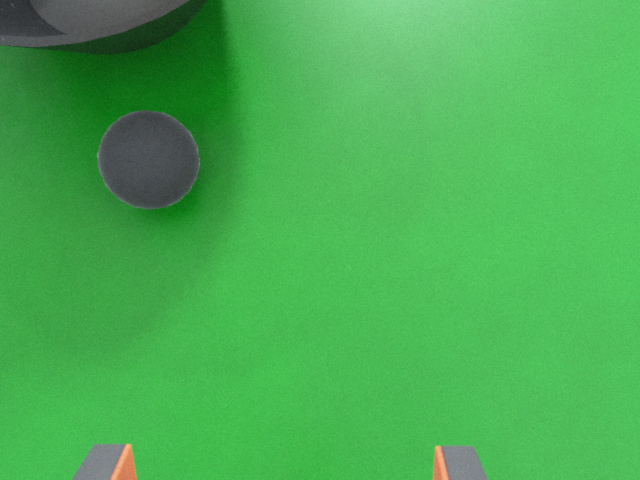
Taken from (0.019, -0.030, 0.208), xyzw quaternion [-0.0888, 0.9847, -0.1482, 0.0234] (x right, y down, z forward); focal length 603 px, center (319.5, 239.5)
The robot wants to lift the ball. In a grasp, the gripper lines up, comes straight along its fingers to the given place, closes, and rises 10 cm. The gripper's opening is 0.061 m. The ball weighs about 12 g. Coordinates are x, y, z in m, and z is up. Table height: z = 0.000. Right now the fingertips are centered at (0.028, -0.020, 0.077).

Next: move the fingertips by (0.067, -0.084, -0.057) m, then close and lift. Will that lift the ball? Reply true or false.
true

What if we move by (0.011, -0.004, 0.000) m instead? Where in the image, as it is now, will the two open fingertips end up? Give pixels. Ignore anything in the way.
(88, 438) and (381, 440)

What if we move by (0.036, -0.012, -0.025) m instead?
(42, 382) and (280, 383)
